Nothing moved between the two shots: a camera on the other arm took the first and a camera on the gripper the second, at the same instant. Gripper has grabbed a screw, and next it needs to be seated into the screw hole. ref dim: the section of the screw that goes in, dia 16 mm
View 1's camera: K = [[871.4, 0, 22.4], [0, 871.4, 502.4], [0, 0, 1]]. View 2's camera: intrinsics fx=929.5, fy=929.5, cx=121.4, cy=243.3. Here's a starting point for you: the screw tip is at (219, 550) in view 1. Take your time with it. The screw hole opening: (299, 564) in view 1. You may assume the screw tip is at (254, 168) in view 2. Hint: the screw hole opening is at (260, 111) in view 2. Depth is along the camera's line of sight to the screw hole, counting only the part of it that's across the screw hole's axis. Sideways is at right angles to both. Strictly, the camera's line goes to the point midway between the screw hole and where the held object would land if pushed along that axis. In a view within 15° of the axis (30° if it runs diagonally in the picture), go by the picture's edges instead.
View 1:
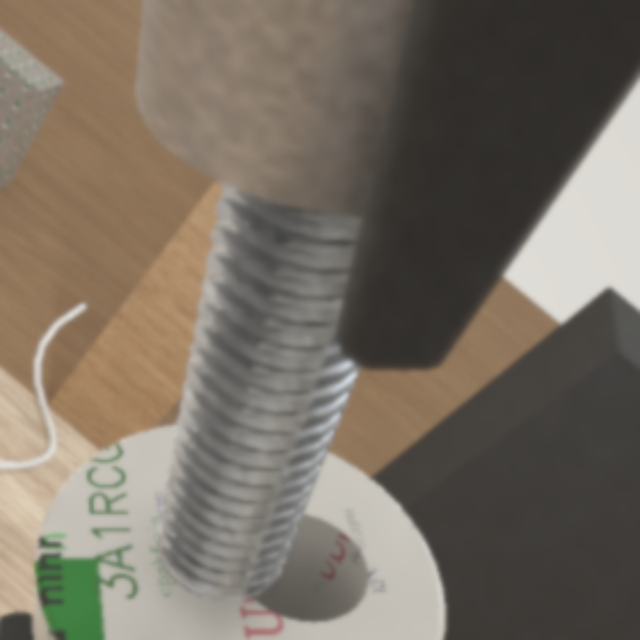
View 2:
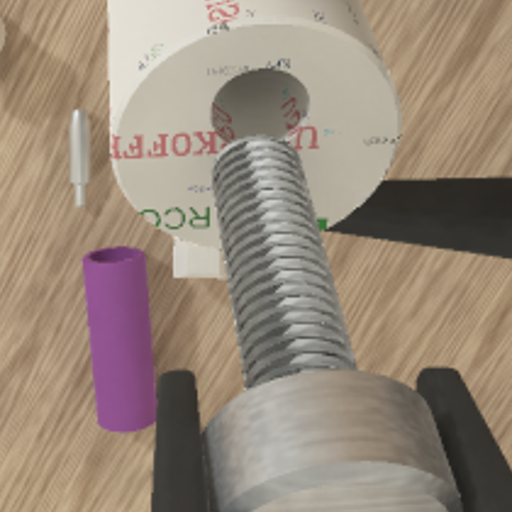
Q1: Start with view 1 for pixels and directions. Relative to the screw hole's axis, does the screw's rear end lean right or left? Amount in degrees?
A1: Left, 0.2°

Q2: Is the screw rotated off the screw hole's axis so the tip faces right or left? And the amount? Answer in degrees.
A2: Right, 0.2°
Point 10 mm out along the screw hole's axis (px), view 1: (320, 514)
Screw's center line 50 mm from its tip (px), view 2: (305, 401)
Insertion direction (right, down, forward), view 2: [-0.02, -0.68, 0.73]
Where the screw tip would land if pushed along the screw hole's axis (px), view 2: (253, 160)
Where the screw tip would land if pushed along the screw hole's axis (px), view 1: (215, 560)
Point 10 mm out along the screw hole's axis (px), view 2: (268, 147)
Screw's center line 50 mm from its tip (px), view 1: (322, 181)

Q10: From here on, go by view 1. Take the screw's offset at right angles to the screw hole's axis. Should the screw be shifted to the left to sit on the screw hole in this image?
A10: No

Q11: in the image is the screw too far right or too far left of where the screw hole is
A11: too far left

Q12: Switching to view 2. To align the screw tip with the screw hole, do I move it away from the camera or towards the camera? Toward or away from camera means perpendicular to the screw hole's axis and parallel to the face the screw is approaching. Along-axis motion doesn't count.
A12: Towards

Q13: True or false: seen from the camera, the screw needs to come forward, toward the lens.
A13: True
